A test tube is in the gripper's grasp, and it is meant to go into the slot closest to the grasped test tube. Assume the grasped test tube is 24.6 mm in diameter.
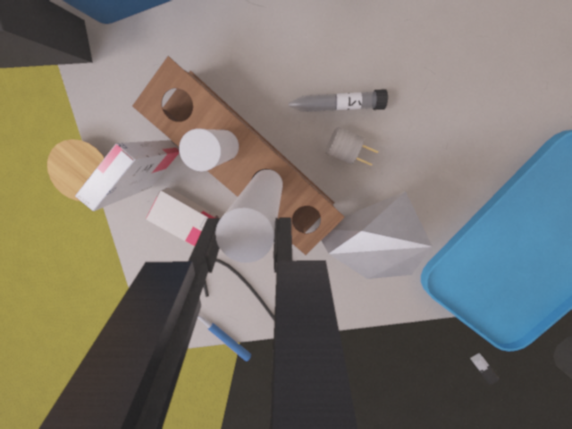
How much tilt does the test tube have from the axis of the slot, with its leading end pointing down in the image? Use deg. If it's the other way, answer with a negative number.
-1

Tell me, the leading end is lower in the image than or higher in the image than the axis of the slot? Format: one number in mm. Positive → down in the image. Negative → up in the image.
-0.7

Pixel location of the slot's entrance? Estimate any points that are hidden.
(266, 183)

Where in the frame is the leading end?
(267, 184)

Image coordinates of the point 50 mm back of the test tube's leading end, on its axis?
(261, 198)

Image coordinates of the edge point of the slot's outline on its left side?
(250, 183)

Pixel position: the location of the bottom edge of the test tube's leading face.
(267, 197)

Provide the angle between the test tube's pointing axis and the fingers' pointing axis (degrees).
14 degrees

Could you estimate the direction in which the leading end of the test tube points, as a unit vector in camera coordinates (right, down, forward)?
[0.04, -0.27, 0.96]

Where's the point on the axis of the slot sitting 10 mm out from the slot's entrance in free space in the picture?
(265, 185)

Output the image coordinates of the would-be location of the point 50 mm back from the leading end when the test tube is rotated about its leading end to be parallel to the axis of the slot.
(262, 197)

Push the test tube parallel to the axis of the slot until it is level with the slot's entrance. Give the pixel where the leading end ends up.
(268, 183)
